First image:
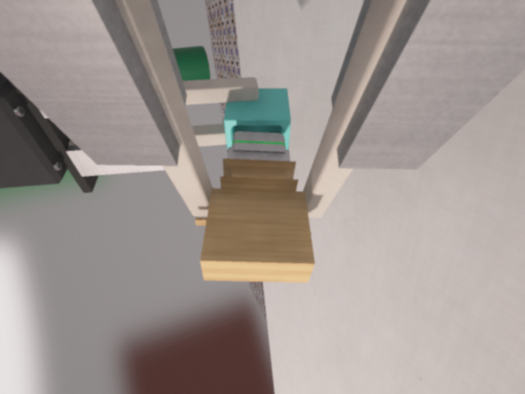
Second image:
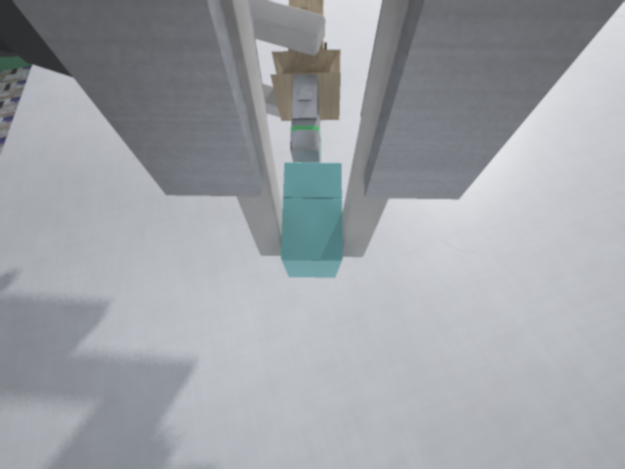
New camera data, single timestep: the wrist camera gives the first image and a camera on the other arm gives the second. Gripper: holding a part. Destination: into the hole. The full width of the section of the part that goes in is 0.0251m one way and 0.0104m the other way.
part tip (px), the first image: (258, 140)
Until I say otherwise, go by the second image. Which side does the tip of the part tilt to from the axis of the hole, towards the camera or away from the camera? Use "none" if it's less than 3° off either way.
none
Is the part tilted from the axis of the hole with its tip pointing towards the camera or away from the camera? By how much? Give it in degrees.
0°
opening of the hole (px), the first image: (257, 135)
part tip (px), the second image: (306, 165)
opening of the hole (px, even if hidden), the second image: (312, 183)
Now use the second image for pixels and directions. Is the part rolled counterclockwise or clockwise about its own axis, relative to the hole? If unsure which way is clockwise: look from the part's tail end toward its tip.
clockwise
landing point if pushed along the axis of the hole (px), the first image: (258, 131)
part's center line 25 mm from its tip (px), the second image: (307, 109)
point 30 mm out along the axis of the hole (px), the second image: (313, 113)
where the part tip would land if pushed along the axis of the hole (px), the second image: (306, 184)
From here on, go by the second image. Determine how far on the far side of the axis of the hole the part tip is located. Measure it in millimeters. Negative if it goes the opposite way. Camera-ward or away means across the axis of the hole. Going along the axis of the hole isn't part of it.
0.7
